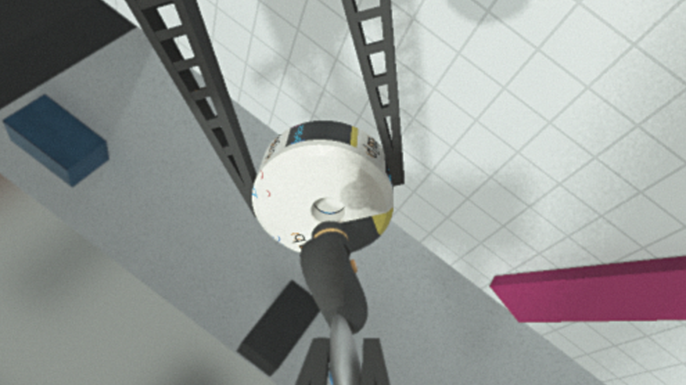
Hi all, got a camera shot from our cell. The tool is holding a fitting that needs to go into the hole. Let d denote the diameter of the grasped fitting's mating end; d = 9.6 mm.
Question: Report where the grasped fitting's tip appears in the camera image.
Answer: (328, 233)
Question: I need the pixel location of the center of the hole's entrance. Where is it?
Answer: (328, 211)
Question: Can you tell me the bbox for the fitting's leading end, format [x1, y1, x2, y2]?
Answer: [311, 220, 345, 246]
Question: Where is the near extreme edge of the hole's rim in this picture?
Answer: (329, 198)
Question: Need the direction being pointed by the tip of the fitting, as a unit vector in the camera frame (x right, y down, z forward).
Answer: [-0.17, -0.57, 0.81]
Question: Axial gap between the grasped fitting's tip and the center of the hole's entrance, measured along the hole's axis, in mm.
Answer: 11.2 mm
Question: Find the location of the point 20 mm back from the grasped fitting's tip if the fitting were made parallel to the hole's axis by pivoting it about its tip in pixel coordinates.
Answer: (322, 288)
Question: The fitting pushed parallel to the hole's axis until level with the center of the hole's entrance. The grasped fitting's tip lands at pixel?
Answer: (332, 208)
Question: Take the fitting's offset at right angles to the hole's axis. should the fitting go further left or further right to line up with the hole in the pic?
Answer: further left
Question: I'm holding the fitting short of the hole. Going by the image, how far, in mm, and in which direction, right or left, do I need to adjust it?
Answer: 1.0 mm, left
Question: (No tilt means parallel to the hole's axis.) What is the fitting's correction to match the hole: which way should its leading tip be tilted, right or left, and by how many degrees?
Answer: Right, 9.2 degrees
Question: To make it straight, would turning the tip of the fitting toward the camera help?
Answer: Yes
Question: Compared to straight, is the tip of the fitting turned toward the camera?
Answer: No
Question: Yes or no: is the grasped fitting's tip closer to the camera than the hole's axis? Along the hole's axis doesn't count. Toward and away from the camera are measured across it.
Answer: yes
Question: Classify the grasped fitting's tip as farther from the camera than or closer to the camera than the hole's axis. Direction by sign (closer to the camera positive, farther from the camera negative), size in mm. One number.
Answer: 1.4
